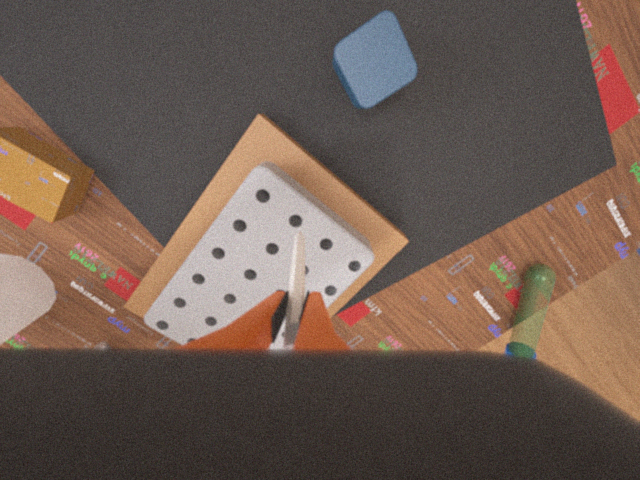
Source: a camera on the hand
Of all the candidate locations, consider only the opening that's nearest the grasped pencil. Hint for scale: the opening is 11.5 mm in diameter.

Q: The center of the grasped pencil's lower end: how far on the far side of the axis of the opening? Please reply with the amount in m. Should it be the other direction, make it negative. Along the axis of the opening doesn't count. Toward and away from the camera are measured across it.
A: 0.0018
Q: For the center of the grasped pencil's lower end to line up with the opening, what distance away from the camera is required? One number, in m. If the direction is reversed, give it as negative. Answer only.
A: -0.0018
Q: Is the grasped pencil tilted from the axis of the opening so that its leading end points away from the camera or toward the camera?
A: Away
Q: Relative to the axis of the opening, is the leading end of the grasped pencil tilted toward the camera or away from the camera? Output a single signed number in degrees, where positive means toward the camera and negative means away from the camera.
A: -6
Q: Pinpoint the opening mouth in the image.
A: (295, 221)
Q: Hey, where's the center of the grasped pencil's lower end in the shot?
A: (300, 232)
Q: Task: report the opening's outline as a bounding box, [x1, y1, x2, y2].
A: [288, 214, 302, 227]
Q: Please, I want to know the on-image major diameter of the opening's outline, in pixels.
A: 14 px
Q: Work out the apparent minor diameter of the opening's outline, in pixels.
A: 13 px
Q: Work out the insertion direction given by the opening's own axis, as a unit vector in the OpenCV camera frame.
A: [-0.02, -0.39, 0.92]
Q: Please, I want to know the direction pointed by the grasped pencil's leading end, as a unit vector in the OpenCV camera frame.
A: [-0.09, -0.30, 0.95]
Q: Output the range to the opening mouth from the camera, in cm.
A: 25.0 cm
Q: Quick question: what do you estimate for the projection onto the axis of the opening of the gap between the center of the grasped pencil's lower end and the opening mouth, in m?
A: 0.0167 m
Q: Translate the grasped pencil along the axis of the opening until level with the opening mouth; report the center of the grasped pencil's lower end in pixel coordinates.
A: (301, 224)
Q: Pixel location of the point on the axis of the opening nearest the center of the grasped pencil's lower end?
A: (293, 228)
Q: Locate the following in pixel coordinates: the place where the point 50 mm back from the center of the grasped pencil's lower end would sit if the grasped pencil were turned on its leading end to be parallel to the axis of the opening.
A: (293, 261)
